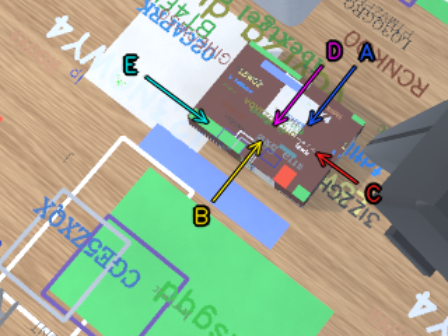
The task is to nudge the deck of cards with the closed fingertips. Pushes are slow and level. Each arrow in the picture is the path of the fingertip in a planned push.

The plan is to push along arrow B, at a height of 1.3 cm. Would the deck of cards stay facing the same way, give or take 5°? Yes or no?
Yes
